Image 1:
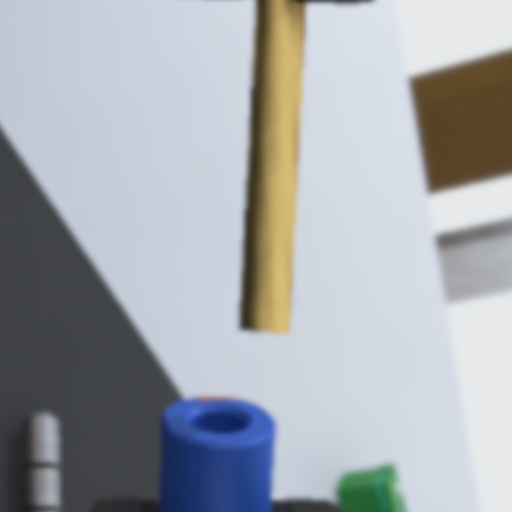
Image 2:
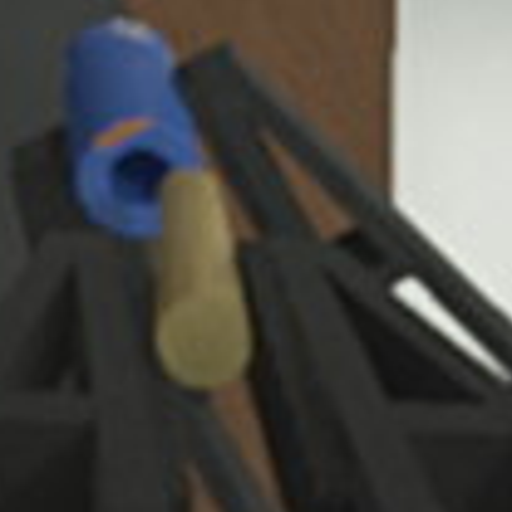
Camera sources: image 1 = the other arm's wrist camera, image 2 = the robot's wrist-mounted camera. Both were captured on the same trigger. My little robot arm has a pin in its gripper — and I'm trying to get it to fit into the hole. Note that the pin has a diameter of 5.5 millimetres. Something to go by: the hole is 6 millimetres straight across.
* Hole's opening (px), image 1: (218, 418)
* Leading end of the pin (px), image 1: (264, 331)
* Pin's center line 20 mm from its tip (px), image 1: (273, 144)
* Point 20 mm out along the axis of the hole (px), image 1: (226, 242)
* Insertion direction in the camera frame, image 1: [0.00, 0.96, 0.29]
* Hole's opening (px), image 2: (139, 181)
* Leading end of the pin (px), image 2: (189, 197)
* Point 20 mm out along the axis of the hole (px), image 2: (161, 283)
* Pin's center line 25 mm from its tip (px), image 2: (194, 249)
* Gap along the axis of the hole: 9.7 mm
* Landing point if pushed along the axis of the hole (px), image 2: (177, 152)
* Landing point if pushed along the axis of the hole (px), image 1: (259, 414)
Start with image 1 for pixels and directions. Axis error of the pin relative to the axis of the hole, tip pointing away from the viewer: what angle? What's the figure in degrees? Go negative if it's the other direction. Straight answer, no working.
-18
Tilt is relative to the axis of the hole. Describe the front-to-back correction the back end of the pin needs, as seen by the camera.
Leaning toward the camera
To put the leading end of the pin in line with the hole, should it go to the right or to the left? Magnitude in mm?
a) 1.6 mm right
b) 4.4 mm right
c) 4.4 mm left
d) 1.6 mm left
c
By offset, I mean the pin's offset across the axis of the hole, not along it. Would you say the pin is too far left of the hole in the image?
No
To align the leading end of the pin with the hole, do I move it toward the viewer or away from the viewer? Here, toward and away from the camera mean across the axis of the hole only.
Toward
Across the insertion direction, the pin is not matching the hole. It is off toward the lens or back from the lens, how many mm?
Back from the lens, 1.7 mm.
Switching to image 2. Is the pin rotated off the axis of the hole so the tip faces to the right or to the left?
Right
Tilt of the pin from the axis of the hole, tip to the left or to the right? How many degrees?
2° right
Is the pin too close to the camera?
Yes.
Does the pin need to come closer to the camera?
No.
